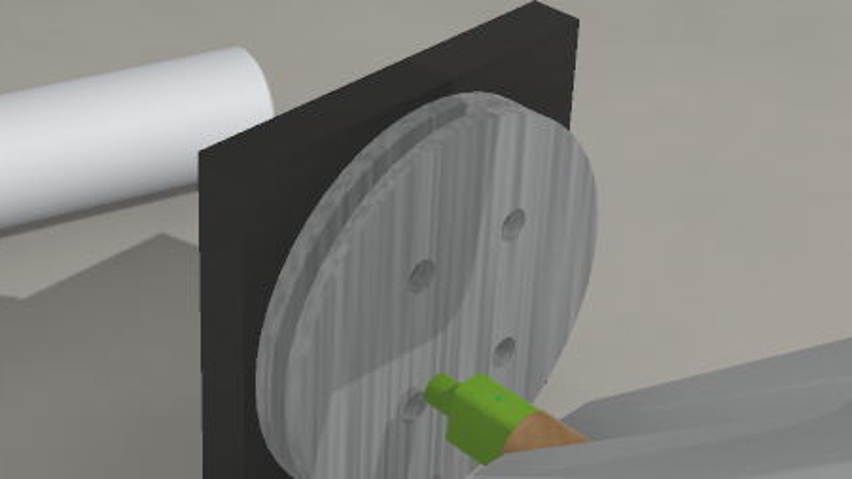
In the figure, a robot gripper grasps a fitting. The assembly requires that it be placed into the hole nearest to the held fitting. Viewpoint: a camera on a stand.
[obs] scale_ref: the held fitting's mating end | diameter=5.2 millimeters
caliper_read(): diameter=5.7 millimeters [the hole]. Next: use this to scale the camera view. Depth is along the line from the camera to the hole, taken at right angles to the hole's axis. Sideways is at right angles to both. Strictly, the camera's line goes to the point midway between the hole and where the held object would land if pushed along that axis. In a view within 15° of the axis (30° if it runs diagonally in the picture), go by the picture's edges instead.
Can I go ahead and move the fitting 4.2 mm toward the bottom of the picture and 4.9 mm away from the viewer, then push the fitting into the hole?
No. Swing the fitting's back end 3 degrees toward the viewer, pivoting on its tip. Then make that move, and push it straight in.
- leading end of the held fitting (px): (435, 387)
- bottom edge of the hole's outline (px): (405, 424)
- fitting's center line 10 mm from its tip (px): (485, 420)
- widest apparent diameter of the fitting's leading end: 35 px
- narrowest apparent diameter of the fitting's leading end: 17 px
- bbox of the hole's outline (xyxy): [402, 391, 427, 424]
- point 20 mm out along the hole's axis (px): (514, 470)
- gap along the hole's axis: 4.1 mm
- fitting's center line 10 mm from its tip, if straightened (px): (485, 418)
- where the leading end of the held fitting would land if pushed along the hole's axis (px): (415, 375)
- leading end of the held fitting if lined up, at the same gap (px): (434, 420)
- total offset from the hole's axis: 6.5 mm
